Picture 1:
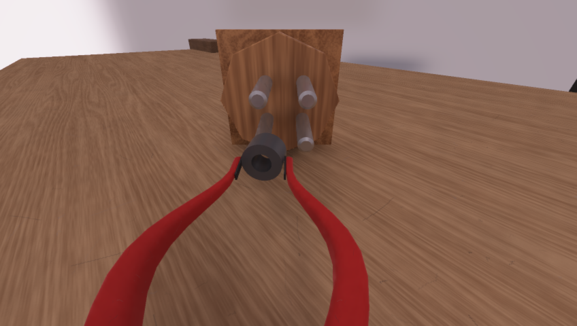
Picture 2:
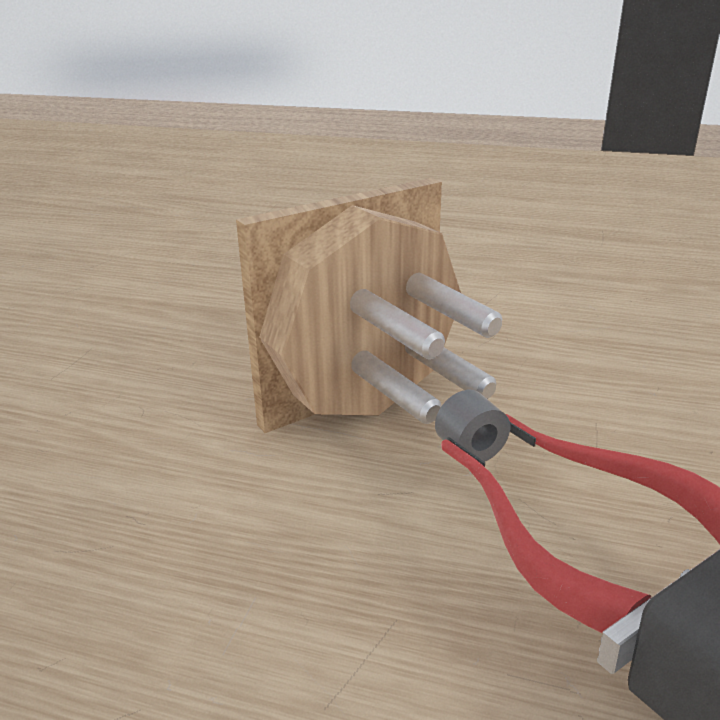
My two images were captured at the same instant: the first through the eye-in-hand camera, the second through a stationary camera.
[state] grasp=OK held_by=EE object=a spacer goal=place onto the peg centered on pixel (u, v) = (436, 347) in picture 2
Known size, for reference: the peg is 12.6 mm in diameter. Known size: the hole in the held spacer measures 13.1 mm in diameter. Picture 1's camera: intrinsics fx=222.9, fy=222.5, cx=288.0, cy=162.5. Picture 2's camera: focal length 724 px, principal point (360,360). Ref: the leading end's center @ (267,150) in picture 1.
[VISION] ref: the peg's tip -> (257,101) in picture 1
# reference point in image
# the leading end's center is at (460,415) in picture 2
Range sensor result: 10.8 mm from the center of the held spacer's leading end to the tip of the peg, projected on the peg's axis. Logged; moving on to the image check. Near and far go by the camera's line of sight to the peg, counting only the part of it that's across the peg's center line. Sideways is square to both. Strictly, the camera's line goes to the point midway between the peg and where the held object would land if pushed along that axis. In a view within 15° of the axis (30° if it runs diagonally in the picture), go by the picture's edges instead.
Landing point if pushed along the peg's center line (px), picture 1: (269,143)
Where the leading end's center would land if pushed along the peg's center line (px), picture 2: (444,404)
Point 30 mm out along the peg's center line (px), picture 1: (250,116)

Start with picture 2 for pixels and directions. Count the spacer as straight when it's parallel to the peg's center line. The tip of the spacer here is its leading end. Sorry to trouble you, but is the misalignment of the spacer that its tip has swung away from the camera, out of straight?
Yes

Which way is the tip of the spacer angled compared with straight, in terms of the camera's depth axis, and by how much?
Away from the camera, 6°

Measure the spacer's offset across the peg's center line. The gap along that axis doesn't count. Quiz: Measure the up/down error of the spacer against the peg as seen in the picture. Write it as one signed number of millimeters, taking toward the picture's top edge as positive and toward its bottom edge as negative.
-18.9 mm

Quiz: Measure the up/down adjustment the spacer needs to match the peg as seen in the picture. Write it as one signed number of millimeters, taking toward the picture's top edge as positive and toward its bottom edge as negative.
+18.9 mm
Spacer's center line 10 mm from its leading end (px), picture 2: (473,427)
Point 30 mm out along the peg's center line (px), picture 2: (484,377)

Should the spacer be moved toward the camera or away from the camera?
toward the camera

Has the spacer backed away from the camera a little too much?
Yes
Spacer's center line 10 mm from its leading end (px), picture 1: (264,157)

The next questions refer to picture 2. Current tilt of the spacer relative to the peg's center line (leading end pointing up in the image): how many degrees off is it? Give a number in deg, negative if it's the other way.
5

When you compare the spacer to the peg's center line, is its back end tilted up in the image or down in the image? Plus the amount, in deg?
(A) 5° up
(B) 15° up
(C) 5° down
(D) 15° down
C
